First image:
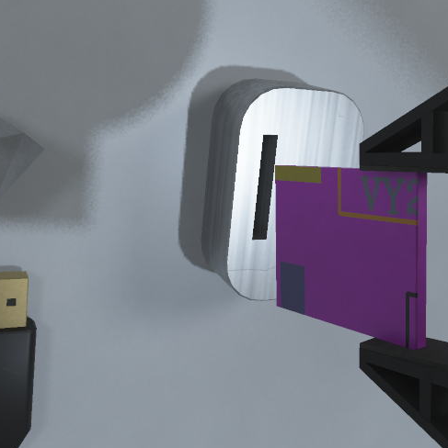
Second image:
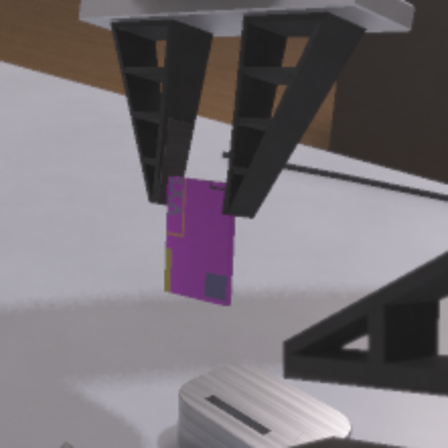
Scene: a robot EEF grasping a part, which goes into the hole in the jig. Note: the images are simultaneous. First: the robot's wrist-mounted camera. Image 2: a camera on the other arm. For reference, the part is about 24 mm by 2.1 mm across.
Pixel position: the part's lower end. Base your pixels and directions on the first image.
(280, 235)
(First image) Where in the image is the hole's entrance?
(264, 188)
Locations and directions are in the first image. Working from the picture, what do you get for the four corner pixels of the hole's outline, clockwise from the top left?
(263, 134), (278, 135), (266, 239), (252, 239)
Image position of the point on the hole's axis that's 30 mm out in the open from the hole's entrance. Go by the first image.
(326, 223)
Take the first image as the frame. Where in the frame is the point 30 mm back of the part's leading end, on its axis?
(411, 259)
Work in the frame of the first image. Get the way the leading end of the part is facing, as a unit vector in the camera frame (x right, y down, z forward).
[-0.63, -0.06, 0.78]
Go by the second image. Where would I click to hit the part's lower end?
(196, 298)
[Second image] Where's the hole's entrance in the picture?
(237, 414)
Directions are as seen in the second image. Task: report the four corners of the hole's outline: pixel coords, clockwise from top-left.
(203, 398), (213, 394), (272, 431), (263, 435)
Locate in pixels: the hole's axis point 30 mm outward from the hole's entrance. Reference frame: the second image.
(243, 326)
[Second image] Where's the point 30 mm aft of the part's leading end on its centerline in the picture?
(201, 187)
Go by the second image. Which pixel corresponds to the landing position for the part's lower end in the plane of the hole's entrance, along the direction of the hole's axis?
(190, 431)
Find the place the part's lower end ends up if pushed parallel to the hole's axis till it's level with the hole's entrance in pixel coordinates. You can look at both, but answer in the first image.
(197, 178)
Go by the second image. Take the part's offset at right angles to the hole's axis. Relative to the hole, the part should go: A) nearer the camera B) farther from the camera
B
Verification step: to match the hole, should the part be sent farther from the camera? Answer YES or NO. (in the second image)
YES
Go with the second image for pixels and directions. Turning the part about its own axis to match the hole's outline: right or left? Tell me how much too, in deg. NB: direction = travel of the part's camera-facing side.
Left, 2°
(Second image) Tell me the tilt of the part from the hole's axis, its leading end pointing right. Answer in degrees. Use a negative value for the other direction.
1
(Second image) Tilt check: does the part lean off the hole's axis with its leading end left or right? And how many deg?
Right, 1°
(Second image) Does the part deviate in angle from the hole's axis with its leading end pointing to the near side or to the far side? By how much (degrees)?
Near side, 15°
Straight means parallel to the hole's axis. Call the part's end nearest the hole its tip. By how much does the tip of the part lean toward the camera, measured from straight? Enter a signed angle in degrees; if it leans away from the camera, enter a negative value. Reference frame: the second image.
15°
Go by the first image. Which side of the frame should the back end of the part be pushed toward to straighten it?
Left
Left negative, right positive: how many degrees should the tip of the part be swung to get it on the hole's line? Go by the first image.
11°
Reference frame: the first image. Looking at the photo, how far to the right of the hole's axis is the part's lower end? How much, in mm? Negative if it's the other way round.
-16.6
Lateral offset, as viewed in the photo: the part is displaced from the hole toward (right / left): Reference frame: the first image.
Left
